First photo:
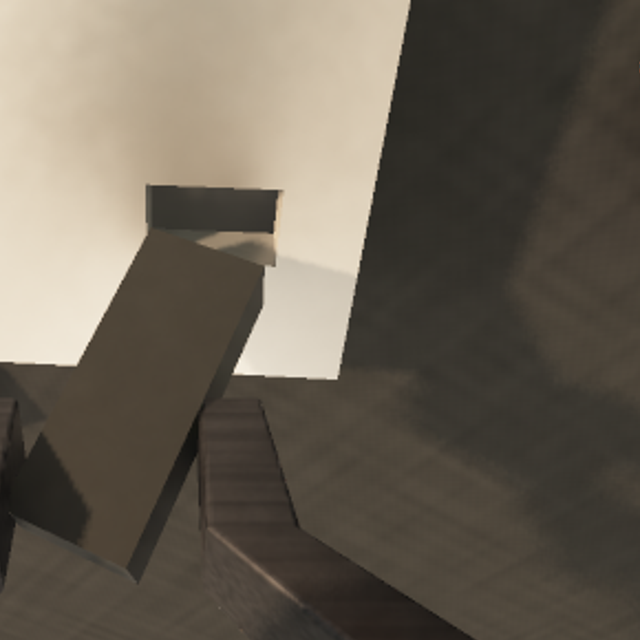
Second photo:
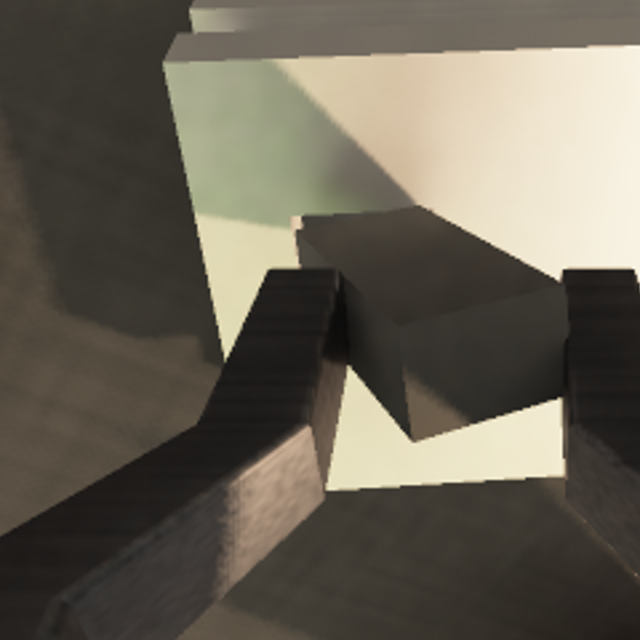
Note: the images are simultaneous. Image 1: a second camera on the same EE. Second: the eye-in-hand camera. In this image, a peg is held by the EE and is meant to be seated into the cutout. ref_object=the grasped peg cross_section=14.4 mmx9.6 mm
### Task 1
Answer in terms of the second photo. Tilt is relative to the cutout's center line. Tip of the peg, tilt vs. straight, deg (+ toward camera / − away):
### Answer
-26°

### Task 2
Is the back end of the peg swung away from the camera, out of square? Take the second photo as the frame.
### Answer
No

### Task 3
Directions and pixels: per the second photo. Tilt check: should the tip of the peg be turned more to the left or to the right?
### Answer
right

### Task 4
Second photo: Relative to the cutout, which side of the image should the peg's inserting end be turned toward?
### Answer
Right

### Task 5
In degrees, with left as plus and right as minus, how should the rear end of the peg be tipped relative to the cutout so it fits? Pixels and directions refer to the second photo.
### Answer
+17°

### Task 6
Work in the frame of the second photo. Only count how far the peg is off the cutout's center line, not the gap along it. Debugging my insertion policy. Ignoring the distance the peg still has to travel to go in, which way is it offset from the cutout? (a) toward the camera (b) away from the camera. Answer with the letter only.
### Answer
a

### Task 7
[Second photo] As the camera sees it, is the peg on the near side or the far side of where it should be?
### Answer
the near side

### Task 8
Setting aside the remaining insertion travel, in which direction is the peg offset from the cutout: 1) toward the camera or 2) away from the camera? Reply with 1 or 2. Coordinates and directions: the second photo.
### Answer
1
